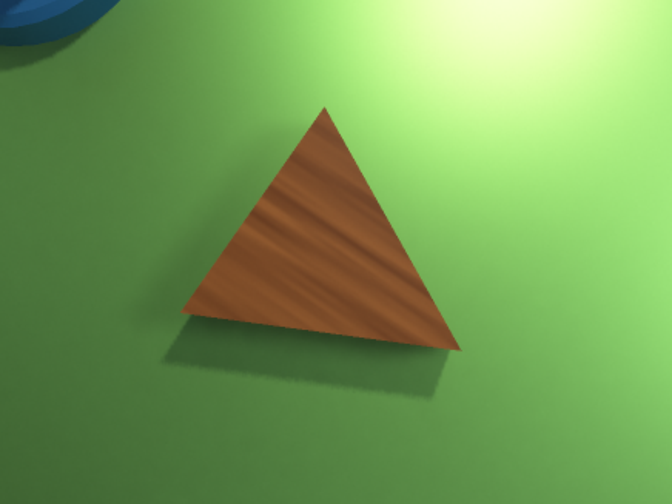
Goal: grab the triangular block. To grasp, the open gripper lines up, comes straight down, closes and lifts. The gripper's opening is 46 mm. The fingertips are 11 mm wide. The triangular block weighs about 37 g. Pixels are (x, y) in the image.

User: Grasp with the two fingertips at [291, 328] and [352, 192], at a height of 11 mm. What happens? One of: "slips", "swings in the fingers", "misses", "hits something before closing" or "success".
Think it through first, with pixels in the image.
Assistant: Way in: a finger hits the triangular block at [349, 154].
Answer: hits something before closing
